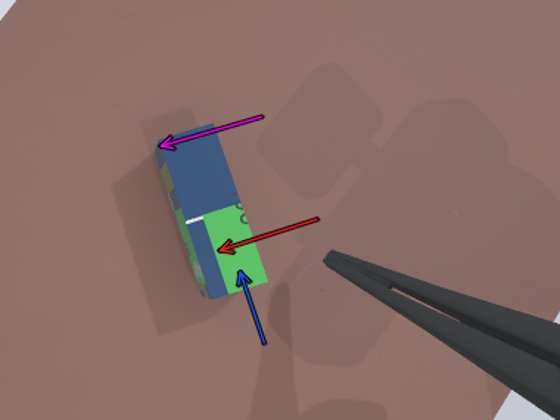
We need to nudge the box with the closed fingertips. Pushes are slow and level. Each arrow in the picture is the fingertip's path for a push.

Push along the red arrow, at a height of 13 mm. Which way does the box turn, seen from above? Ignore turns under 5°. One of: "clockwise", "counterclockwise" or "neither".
clockwise
